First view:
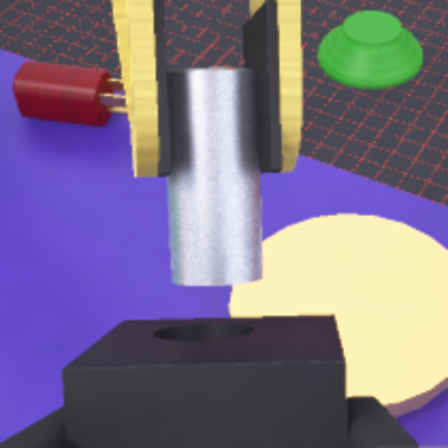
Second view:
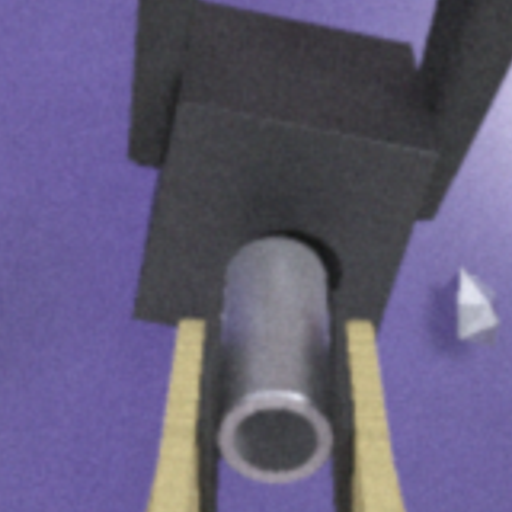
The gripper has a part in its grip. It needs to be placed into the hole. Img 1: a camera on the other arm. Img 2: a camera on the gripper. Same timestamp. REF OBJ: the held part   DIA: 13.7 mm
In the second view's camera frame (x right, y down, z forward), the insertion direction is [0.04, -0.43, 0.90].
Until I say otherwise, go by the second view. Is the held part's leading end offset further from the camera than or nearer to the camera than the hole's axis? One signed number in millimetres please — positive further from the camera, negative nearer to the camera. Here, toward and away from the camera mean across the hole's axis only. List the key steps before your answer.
The second view: tip at (275,279), hole at (288,273)
The first view: tip at (217,279), hole at (203,331)
Let g be the gap along the axis, d the offset away from the second view's camera, and s the offset to the right in the second view
s ≈ -1.9 mm
In the second view it looks 0.8 mm out along the axis: 0.6 g + 0.8 d + 0.01 s = 0.8
In the first view it looks 7.7 mm out along the axis: 0.99 g + 0.17 d - 0.02 s = 7.7
Solving: g = 8.7 mm, d = -5.5 mm
So: -5.5
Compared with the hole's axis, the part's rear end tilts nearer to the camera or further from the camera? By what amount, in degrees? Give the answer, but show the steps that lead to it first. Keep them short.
If it were straight, the part would be seen about 38° from end-on
It's seen about 36° from end-on
Its rear end leans 38 - 36 = 2° nearer to the camera, so its tip points further from the camera
So: 2° nearer
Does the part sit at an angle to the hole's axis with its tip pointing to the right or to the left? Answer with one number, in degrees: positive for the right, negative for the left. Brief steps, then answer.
Tip at (275,279)
30 mm back along its center line: (275,438)
If it were straight, that would be at (274,442)
The difference has a component of 0.7 px to the right
At about 8.75 px/mm, that's 0.7 / 8.75 = 0.1 mm
Its rear end leans asin(0.1 / 30) = 0° that way
So: 0
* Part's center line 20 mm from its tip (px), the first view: (212,144)
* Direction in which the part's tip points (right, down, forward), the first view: [0.03, 0.99, 0.13]
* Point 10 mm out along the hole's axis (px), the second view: (288,318)
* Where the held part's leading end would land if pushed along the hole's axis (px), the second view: (275,242)
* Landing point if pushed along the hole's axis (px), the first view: (220,336)
